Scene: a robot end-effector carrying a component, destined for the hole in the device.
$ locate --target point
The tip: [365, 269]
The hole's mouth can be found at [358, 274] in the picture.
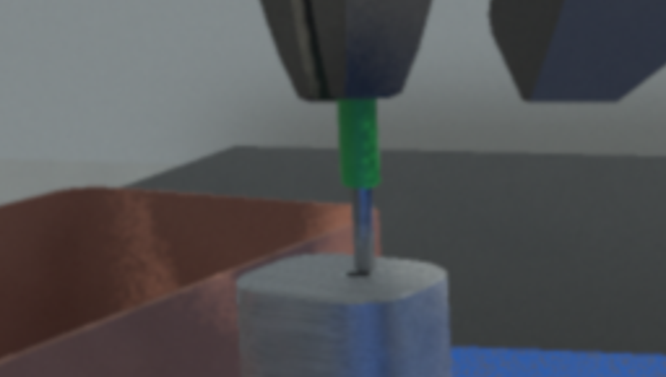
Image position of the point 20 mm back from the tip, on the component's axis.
[360, 171]
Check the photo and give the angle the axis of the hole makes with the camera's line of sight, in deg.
77
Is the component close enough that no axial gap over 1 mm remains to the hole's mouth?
Yes
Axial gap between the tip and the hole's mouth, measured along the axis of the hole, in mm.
0.5 mm
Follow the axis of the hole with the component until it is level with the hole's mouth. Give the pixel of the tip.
[365, 272]
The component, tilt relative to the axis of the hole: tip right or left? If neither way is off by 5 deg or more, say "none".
none
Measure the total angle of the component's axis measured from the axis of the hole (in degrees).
12
